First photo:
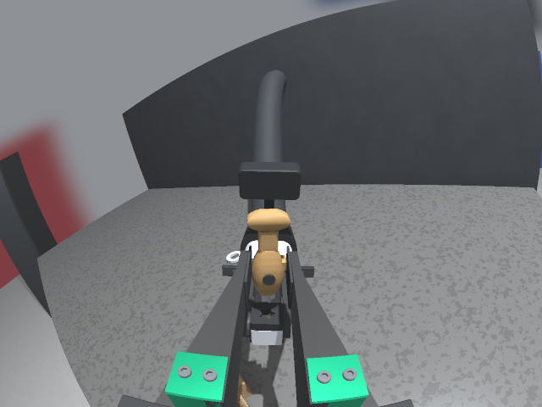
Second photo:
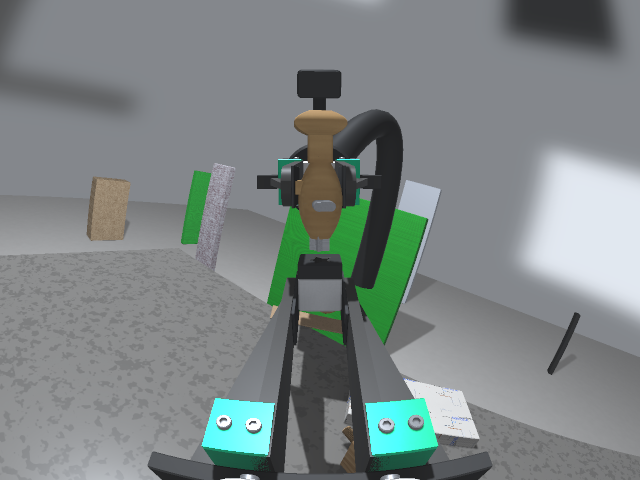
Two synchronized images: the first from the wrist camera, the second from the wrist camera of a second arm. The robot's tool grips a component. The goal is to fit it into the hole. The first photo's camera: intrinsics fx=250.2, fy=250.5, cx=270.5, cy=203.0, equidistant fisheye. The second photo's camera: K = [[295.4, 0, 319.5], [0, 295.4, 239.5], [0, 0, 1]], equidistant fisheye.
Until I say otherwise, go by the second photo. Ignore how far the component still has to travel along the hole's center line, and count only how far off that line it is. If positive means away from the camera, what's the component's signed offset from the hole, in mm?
-6.8 mm
